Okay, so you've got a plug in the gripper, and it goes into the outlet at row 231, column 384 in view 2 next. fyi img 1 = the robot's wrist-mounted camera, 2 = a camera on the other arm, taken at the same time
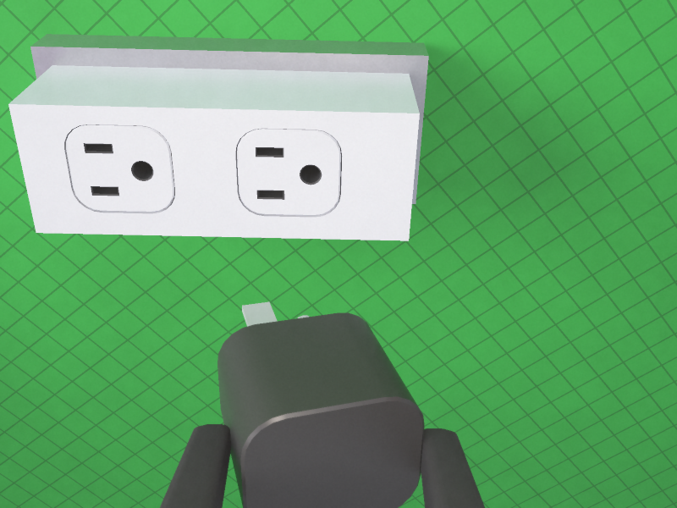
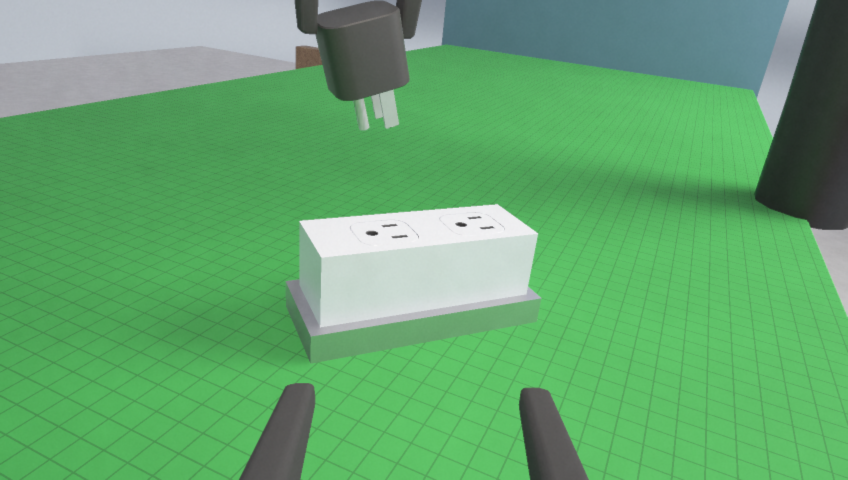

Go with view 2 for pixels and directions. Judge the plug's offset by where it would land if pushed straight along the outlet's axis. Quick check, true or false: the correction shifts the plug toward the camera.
True
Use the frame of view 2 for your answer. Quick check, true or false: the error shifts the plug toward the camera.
False
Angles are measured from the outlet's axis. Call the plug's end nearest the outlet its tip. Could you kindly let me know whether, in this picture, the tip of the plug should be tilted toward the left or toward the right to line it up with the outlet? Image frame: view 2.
The tip should be tilted toward the left.
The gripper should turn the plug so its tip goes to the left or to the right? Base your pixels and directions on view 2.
So the tip goes to the left.
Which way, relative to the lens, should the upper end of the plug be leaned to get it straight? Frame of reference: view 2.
Away from the lens
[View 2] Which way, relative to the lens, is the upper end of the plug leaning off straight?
Toward the lens
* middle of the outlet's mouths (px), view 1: (289, 174)
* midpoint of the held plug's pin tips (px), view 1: (278, 326)
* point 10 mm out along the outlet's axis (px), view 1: (286, 190)
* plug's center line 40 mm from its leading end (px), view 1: (323, 437)
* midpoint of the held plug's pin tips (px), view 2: (376, 125)
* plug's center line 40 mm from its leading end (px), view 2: (359, 35)
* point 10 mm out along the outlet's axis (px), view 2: (385, 211)
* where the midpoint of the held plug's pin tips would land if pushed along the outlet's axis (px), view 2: (371, 216)
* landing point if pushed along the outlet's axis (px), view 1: (289, 231)
